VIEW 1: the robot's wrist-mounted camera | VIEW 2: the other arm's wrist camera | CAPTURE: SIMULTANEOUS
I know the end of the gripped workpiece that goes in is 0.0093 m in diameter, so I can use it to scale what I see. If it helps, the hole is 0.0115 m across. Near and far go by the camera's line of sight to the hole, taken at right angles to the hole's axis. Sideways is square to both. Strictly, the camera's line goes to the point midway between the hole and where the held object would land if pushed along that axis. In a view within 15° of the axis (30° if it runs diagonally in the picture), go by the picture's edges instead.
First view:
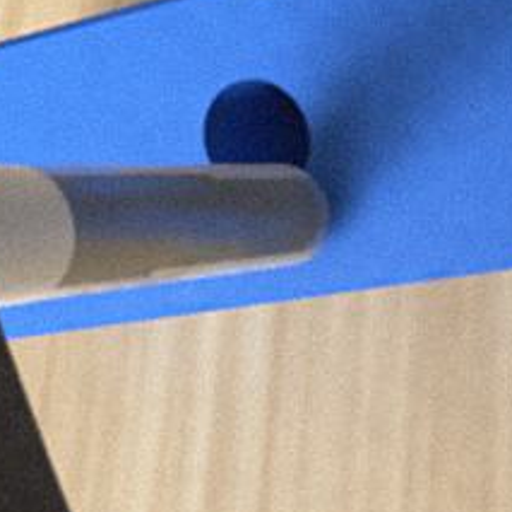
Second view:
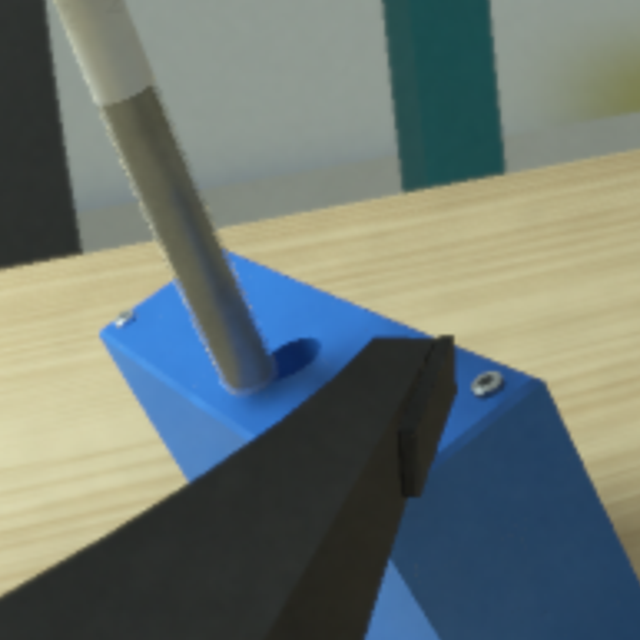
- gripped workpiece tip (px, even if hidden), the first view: (286, 214)
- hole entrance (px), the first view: (255, 137)
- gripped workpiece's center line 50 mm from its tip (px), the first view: (22, 232)
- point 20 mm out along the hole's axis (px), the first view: (156, 149)
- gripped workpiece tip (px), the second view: (252, 379)
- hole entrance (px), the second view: (289, 358)
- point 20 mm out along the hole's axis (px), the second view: (233, 255)
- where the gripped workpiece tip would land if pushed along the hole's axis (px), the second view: (257, 388)
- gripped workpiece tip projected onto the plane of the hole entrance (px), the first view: (294, 212)
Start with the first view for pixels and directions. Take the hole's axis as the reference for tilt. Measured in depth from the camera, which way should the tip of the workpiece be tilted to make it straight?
Toward the camera
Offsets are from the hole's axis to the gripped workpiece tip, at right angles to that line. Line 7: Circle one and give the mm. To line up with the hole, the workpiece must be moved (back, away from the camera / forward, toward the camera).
Back, away from the camera, 2.3 mm
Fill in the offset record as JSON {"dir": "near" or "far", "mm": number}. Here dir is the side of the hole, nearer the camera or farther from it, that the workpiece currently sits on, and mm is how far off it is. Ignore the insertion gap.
{"dir": "near", "mm": 2.3}
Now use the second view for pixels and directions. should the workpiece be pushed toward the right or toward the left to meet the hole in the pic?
toward the right
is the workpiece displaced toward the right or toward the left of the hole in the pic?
toward the left
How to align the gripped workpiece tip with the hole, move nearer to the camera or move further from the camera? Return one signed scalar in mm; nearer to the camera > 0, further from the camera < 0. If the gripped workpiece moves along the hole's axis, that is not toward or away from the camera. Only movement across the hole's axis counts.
-4.0
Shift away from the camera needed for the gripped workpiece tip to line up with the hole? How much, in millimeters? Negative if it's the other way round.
4.0
